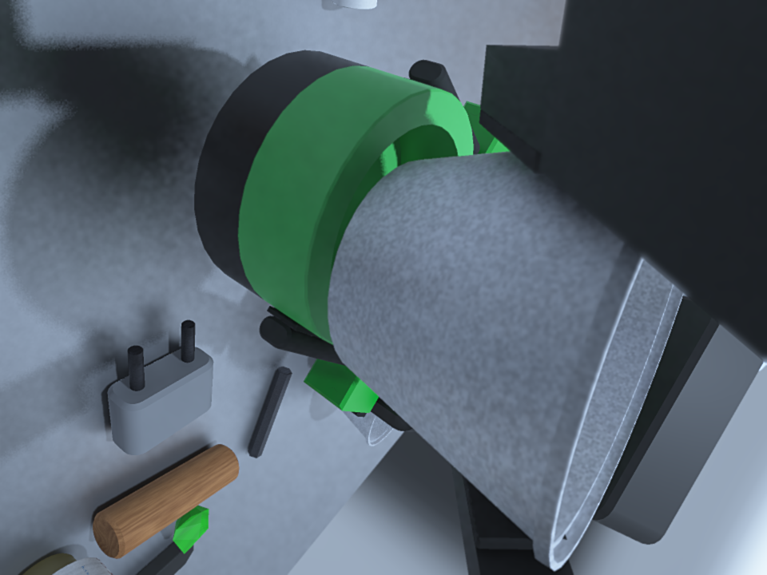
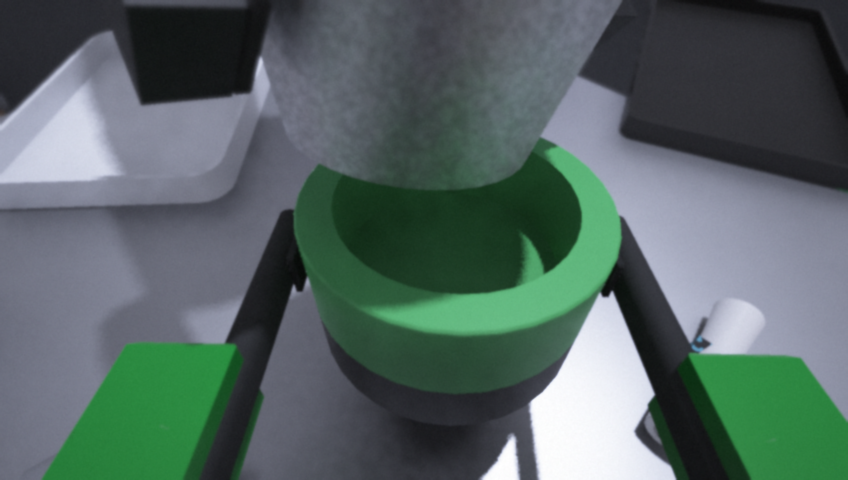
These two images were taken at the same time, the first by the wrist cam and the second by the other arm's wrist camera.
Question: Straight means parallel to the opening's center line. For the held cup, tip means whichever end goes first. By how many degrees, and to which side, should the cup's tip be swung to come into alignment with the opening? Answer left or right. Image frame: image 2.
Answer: 7 degrees, right
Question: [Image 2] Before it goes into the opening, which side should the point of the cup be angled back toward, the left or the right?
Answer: It should be angled back toward the right.
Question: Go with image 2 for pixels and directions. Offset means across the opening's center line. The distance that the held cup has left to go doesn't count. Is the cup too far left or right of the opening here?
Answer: left
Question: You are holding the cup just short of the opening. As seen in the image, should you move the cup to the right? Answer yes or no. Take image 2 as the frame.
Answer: Yes
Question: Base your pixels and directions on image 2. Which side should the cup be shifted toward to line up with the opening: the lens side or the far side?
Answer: the lens side
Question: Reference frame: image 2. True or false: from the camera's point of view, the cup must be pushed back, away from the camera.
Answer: False
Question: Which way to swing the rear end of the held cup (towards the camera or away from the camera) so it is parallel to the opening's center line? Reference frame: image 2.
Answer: Towards
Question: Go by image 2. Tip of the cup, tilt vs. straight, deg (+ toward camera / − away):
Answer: 8°
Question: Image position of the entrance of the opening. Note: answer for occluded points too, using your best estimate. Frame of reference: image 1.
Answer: (401, 229)
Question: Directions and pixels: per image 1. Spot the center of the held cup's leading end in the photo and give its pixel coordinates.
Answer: (405, 272)
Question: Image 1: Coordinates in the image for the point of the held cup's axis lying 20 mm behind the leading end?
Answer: (497, 304)
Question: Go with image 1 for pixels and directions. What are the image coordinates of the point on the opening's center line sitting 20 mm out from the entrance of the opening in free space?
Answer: (480, 267)
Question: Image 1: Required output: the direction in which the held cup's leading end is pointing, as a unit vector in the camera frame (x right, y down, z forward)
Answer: [-0.78, -0.29, 0.56]
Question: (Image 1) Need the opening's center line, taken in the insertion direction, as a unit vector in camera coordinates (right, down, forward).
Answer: [-0.78, -0.44, 0.44]
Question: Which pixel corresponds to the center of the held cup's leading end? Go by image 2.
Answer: (409, 127)
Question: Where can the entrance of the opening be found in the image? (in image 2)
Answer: (455, 196)
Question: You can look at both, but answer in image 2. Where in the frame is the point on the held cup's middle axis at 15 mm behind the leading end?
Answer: (419, 39)
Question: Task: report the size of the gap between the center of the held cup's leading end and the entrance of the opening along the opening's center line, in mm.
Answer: 9.6
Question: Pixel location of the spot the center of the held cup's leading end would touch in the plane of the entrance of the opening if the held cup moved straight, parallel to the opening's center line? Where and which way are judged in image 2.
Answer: (410, 170)
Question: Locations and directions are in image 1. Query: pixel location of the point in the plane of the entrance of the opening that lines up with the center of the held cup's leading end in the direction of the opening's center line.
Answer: (368, 252)
